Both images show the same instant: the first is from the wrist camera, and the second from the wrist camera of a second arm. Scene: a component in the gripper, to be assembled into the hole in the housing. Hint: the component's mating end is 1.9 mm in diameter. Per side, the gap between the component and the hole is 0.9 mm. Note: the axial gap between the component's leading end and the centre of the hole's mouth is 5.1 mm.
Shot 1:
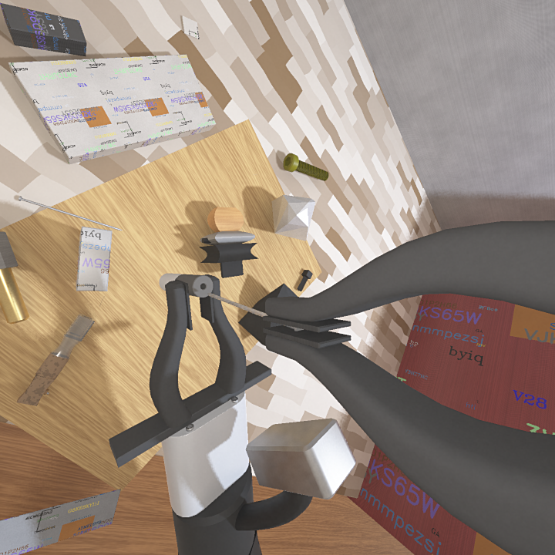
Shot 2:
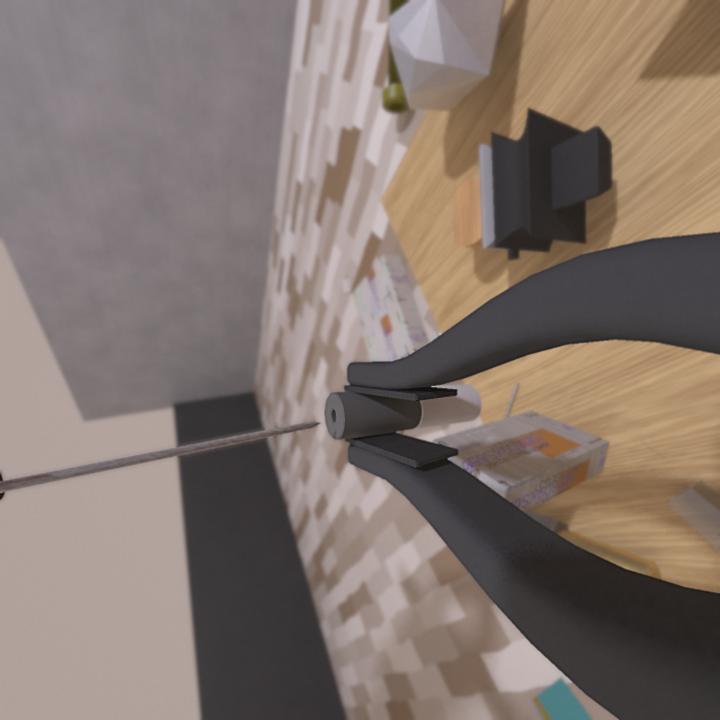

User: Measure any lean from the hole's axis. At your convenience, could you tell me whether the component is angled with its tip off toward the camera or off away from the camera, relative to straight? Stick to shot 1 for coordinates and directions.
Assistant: Away

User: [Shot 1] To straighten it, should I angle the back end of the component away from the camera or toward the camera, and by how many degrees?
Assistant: Away from the camera, 2 degrees

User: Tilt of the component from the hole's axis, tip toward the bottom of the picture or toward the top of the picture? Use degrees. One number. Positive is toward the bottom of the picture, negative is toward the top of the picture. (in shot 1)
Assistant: -6

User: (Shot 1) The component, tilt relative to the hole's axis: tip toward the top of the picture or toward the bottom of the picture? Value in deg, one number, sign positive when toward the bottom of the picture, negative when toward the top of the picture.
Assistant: -6

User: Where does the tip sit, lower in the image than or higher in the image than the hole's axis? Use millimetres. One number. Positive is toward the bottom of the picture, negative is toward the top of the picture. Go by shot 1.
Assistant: 3.8
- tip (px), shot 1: x=207, y=293
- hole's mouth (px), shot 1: x=203, y=286
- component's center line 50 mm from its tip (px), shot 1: x=259, y=313
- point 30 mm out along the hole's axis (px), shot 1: x=232, y=290
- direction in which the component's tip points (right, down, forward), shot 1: [-0.66, -0.11, 0.74]
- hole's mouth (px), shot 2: x=332, y=415
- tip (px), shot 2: x=321, y=422
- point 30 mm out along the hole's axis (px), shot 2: x=217, y=427
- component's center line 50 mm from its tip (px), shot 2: x=71, y=472
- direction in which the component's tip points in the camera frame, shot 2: [0.83, -0.06, 0.56]
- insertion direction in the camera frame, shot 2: [0.87, 0.00, 0.49]
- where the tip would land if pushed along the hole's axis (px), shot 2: x=338, y=420
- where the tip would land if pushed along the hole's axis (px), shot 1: x=203, y=292

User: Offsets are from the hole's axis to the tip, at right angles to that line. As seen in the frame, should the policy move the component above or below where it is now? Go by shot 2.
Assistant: Above

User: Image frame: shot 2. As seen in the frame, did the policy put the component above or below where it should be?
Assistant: Below

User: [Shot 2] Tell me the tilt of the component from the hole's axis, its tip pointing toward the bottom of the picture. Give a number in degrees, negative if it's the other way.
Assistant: -5

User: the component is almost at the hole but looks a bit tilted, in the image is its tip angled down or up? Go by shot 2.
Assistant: its tip is angled up.
